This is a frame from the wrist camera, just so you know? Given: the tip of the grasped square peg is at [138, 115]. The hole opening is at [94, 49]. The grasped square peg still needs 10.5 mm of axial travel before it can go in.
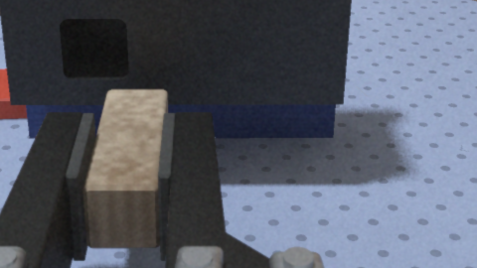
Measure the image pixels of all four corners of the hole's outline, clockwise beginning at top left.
[58, 19], [126, 18], [129, 79], [63, 79]
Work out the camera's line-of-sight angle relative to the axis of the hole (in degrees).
25
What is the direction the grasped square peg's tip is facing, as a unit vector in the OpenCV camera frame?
[-0.01, -0.39, 0.92]
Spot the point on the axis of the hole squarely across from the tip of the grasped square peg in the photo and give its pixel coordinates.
[89, 68]
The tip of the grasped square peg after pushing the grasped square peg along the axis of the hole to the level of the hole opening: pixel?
[141, 95]
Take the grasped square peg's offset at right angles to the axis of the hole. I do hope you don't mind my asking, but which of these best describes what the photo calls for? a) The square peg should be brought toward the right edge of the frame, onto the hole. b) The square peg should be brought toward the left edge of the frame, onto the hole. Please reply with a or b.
b
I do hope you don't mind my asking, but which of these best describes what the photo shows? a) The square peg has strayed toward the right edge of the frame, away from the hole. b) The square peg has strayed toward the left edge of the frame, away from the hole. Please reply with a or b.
a
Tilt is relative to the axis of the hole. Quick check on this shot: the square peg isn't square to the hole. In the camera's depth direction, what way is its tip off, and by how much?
Away from the camera, 3°
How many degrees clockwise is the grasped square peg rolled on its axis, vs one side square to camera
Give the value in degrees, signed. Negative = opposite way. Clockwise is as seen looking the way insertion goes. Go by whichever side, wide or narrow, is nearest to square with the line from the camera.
-10
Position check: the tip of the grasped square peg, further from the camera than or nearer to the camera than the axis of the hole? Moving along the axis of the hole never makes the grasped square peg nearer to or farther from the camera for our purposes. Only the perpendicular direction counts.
Further
